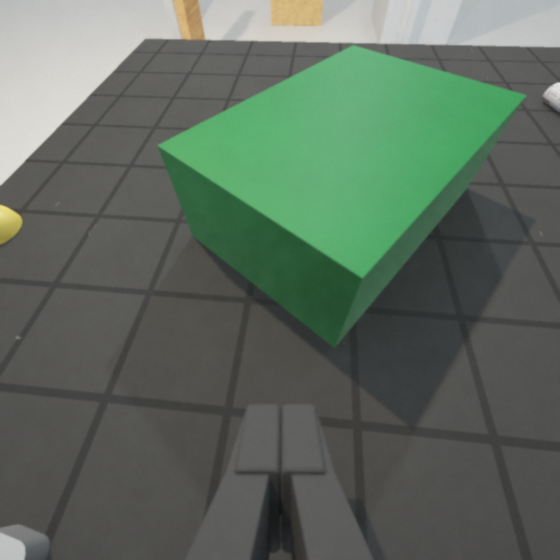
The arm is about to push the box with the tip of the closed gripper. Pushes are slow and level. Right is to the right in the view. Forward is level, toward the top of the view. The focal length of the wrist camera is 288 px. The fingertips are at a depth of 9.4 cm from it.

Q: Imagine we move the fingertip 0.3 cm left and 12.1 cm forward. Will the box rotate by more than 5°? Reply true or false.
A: true

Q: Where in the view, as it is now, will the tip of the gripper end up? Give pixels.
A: (275, 192)

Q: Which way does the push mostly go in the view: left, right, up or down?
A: up

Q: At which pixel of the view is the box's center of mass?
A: (345, 171)

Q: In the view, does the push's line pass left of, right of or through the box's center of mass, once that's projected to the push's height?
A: Left of it
